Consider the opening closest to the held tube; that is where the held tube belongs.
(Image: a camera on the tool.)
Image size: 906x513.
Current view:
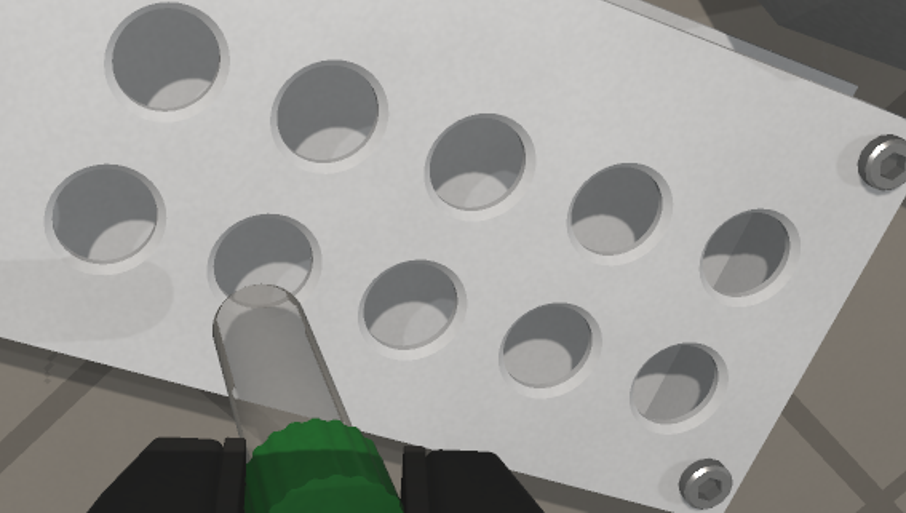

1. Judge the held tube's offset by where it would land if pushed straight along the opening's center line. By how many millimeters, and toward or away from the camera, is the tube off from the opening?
2.0 mm away from the camera.

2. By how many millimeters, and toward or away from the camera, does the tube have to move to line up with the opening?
2.0 mm toward the camera.

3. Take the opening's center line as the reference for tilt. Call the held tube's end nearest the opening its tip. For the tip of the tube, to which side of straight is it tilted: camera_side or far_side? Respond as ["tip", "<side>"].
["tip", "far_side"]

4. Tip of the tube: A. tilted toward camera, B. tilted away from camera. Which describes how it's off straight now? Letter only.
B

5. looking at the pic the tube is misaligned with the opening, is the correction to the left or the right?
to the right

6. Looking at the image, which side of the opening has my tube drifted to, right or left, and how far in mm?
Left, 2.8 mm

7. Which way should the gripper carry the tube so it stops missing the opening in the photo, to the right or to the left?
It should carry it to the right.
